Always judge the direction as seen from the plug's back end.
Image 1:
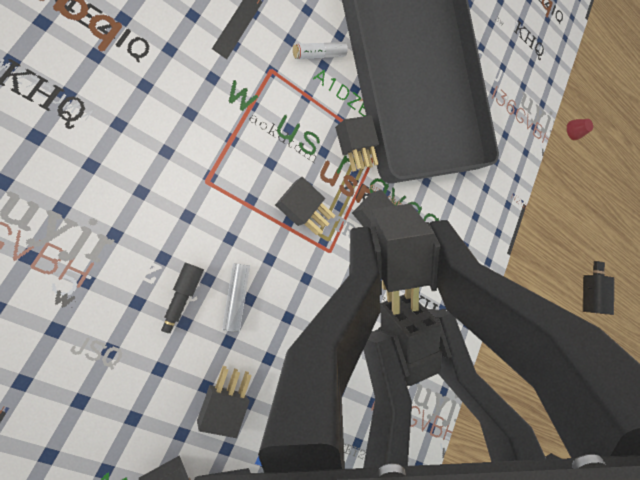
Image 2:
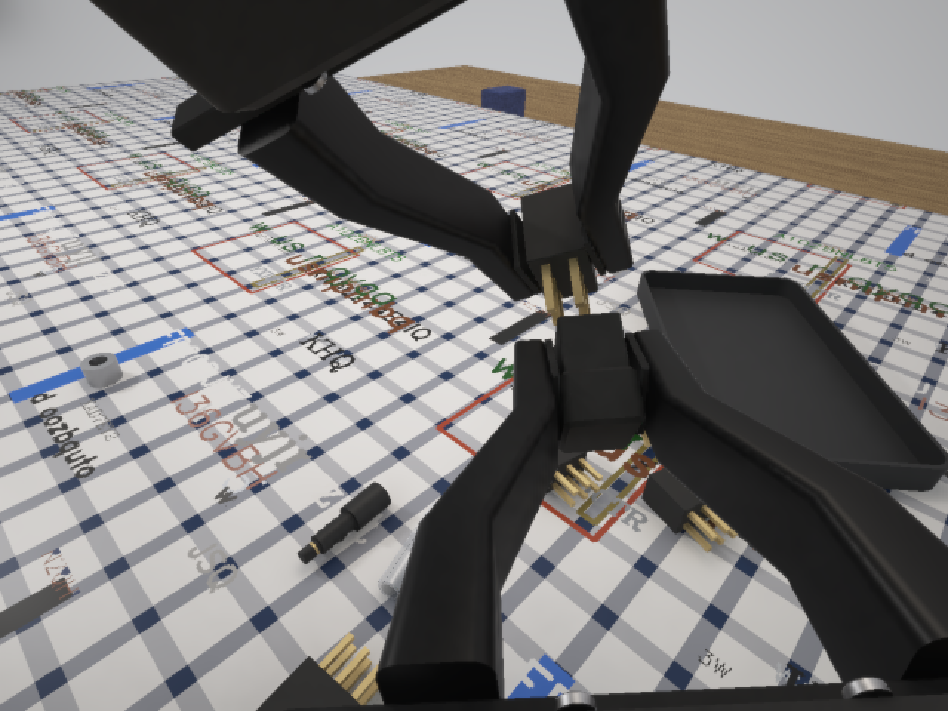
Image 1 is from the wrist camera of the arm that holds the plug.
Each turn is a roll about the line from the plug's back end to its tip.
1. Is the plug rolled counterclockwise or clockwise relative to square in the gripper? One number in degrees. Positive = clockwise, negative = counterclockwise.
-8
